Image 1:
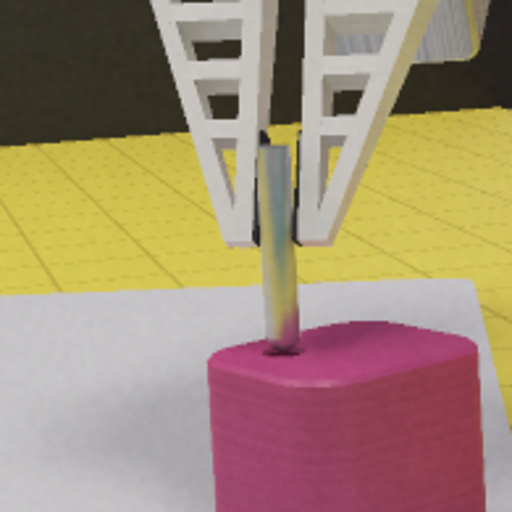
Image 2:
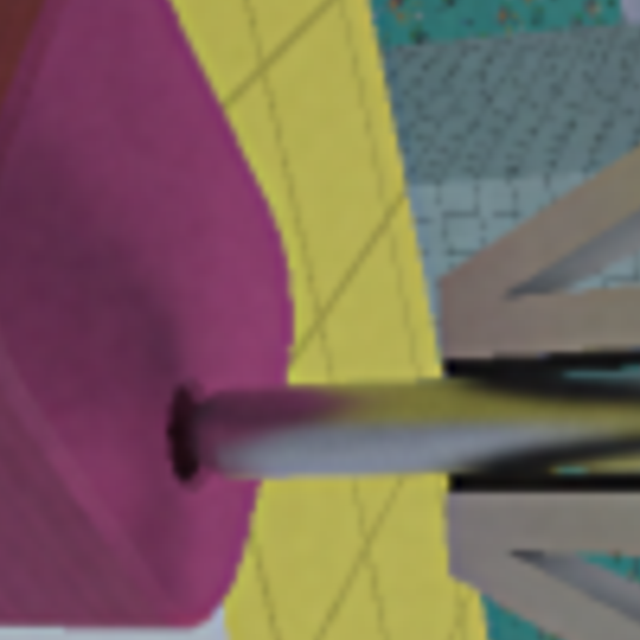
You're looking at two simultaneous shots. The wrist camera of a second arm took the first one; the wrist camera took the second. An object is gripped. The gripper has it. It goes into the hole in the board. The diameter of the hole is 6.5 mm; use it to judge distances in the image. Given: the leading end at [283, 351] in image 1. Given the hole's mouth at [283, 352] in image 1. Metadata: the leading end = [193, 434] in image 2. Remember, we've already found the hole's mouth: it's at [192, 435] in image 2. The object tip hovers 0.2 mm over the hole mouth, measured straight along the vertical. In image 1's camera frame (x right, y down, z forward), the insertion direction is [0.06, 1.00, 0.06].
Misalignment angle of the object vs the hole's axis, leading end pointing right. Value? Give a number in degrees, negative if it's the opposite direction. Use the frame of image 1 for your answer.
0
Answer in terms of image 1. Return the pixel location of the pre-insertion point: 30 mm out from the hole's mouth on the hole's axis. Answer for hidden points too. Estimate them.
[273, 181]
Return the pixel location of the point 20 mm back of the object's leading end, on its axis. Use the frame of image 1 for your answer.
[277, 237]
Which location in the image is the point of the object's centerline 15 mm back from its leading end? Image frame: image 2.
[406, 427]
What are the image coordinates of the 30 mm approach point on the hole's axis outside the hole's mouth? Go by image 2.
[633, 421]
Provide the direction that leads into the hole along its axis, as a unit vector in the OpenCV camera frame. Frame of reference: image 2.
[-0.88, 0.03, 0.48]
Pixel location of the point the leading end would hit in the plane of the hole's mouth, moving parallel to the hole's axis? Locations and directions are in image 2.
[191, 435]
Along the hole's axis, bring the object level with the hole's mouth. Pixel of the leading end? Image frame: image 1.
[283, 352]
